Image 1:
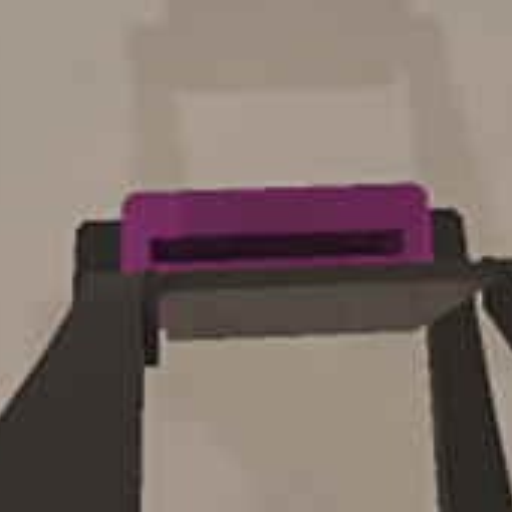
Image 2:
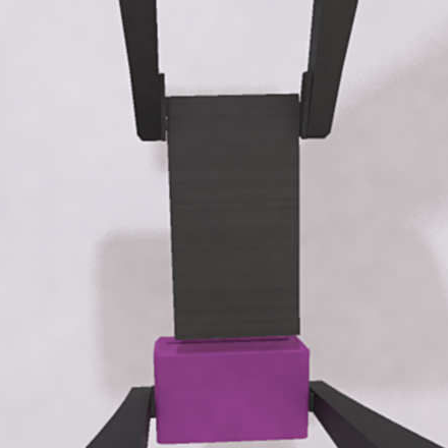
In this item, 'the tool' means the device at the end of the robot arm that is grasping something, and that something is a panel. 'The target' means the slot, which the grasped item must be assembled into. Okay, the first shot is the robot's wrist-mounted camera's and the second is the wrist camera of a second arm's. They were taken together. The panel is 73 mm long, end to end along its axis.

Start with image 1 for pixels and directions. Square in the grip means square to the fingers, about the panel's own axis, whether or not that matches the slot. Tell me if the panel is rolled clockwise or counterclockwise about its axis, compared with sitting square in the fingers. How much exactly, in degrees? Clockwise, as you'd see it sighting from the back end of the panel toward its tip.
0 degrees
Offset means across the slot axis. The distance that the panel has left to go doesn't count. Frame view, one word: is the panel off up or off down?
down
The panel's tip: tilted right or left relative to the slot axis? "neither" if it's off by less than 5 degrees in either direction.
neither
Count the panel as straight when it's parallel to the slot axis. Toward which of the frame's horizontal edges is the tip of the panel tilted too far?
Toward the bottom edge
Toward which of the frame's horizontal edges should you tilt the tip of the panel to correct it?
Toward the top edge
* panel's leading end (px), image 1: (291, 329)
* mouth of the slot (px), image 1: (277, 246)
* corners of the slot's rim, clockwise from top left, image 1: (150, 238), (401, 229), (403, 254), (151, 263)
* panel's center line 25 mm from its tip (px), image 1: (301, 314)
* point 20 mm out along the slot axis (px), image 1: (285, 235)
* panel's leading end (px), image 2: (237, 337)
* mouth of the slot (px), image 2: (228, 340)
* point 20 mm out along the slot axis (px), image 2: (227, 282)
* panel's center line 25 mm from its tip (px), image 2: (235, 257)
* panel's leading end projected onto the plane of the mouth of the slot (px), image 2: (237, 351)
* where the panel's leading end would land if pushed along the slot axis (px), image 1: (289, 330)
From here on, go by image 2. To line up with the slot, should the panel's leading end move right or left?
left
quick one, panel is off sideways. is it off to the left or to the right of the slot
to the right
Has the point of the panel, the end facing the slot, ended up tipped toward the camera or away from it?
Toward the camera
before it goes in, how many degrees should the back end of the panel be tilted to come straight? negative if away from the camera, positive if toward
+3°
